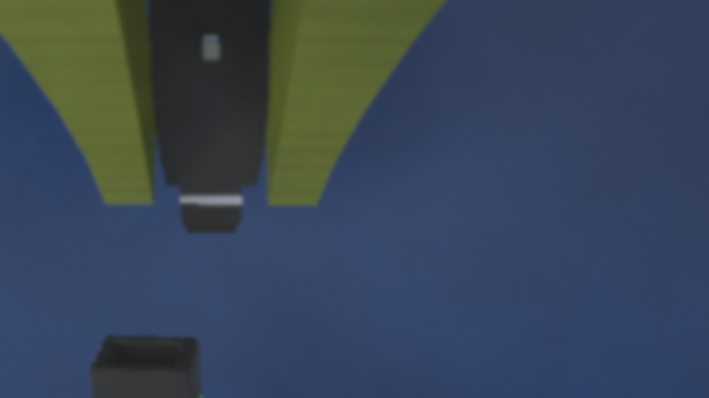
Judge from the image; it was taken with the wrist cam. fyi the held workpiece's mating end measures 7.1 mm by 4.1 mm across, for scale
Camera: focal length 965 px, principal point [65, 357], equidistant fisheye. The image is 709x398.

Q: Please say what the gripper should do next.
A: Swing the held workpiece's rear end 4 degrees left and 5 degrees to the near side, pivoting on its tip. Turn it 9 degrees clockwise, as seen from its rear end. Shift the held workpiece 8.6 mm left and 12.4 mm to the near side. Then guide it straight in.
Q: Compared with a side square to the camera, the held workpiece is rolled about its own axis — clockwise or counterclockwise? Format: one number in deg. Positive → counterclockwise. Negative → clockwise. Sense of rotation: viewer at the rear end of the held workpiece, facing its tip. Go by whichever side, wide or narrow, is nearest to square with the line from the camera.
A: 1
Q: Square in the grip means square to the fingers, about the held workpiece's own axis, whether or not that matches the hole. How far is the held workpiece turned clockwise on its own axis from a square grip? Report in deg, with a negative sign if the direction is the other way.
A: -1
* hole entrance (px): [144, 352]
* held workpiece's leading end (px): [210, 229]
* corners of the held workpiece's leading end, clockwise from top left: [188, 225], [232, 226], [233, 233], [188, 233]
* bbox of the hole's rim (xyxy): [106, 340, 182, 364]
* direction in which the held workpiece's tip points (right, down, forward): [0.05, 0.91, 0.42]
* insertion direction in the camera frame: [0.12, 0.86, 0.49]
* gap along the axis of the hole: 8.9 mm
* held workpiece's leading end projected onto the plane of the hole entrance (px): [214, 296]
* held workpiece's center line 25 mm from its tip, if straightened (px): [195, 20]
